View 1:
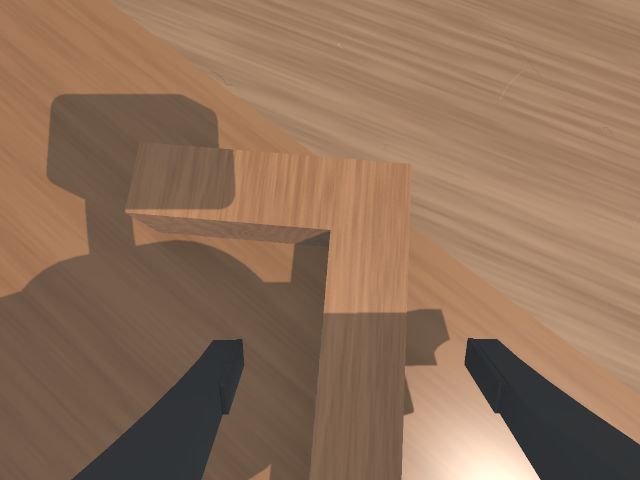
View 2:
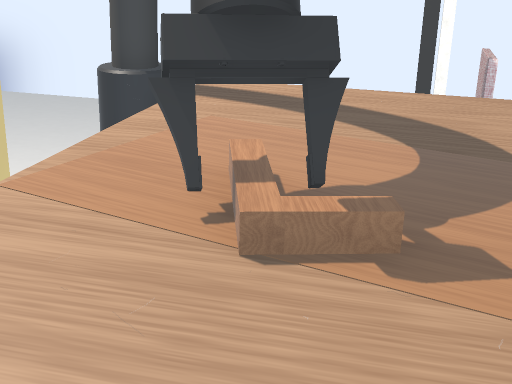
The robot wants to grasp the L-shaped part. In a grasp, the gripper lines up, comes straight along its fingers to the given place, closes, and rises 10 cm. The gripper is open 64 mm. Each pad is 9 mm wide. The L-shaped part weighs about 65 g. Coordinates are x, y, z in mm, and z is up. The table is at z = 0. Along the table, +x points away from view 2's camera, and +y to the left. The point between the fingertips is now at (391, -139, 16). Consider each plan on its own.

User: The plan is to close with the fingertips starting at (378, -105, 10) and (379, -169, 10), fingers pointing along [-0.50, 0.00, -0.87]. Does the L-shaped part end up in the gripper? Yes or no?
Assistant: Yes

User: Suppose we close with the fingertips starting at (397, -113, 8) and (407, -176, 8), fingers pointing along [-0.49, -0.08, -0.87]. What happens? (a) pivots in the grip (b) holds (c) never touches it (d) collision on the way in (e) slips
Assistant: b

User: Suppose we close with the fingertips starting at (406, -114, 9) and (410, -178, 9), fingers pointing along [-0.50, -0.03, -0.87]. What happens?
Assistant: It's held firmly, and lifts cleanly.
